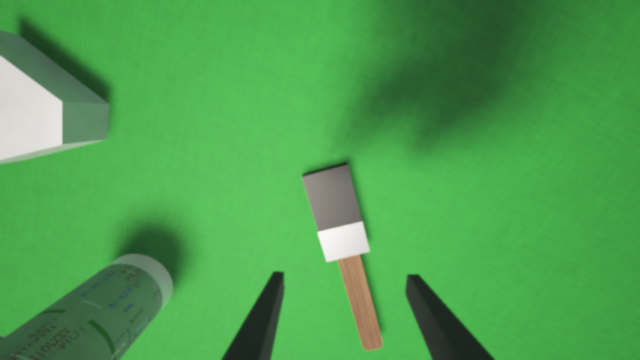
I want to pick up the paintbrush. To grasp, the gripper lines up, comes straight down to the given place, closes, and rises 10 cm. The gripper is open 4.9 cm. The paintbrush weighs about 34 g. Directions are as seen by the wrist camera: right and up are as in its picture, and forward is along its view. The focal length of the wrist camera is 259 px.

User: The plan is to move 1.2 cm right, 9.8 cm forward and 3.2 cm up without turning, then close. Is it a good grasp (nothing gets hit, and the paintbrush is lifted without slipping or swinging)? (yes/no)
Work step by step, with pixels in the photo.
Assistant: Open fingertips: [317, 191] and [380, 192]
Their height above the table: 0.1 cm
Way in: a finger hits the paintbrush at [312, 200].
Answer: no

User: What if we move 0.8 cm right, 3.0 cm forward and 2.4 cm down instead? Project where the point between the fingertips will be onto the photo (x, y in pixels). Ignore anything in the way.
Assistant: [354, 305]

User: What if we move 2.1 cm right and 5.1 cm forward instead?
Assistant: [372, 248]

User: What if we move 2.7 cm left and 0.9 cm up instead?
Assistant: [278, 258]

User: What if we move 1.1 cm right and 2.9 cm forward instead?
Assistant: [359, 259]
